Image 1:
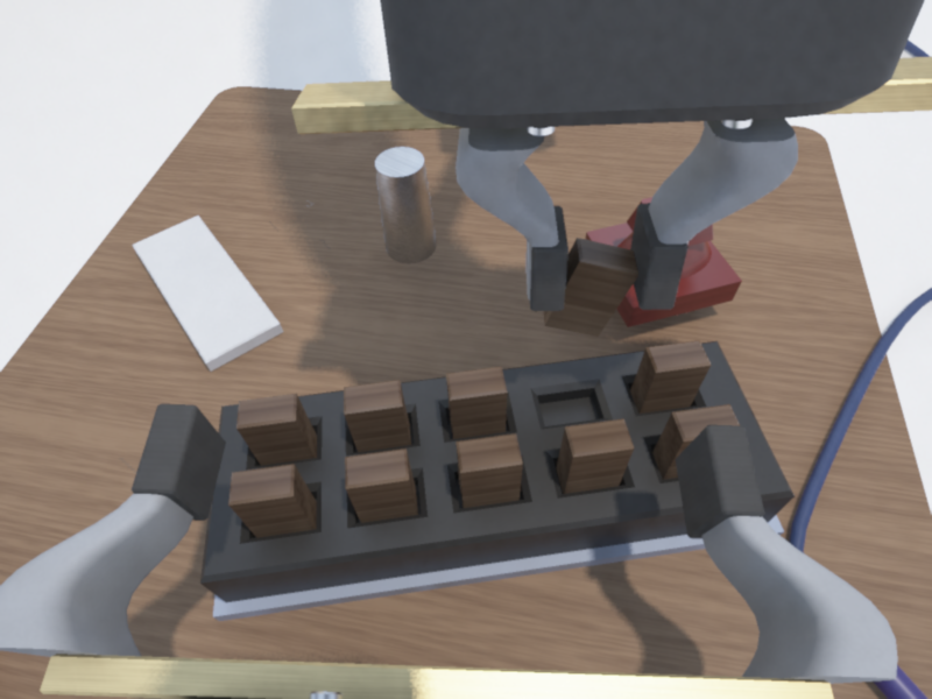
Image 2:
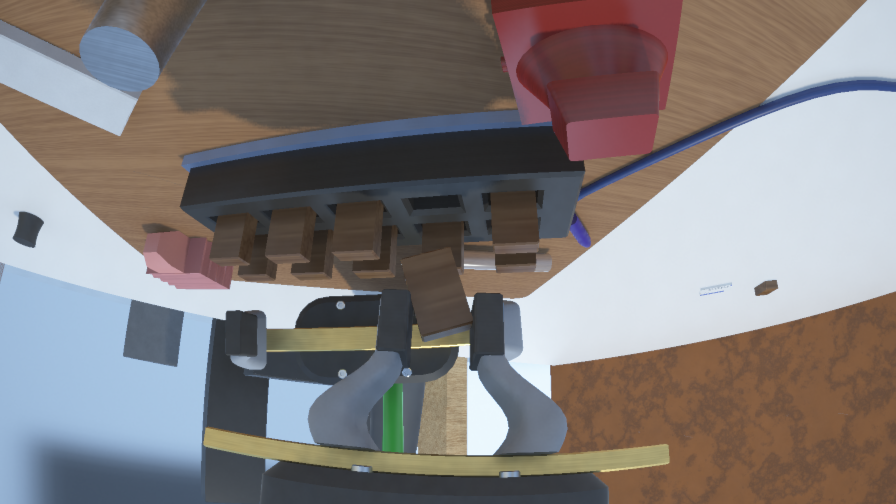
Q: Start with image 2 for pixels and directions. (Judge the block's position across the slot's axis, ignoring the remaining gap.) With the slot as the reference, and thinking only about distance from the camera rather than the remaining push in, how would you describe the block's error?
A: Closer to the camera than the target
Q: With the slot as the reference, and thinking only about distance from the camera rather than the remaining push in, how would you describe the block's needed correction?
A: Further from the camera
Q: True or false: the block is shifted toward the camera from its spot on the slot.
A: True
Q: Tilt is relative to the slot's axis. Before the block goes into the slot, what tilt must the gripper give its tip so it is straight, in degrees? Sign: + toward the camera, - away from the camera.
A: +4°
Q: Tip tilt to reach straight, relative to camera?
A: 4° toward the camera.
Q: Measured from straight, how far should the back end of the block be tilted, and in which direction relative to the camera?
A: 4°, away from the camera
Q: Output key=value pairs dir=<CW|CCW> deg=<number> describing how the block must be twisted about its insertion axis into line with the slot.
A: dir=CCW deg=10
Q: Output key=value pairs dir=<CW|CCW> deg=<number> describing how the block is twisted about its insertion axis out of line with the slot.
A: dir=CW deg=10
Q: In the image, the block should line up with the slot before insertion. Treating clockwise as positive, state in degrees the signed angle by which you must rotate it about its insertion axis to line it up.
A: -10°
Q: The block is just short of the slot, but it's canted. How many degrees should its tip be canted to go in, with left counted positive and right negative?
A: -16°
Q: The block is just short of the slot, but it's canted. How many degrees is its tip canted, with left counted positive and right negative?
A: +16°
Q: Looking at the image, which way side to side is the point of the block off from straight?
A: Left
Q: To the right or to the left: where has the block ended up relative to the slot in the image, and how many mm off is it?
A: To the left, 3 mm
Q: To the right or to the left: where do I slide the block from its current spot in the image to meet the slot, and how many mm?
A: To the right, 3 mm
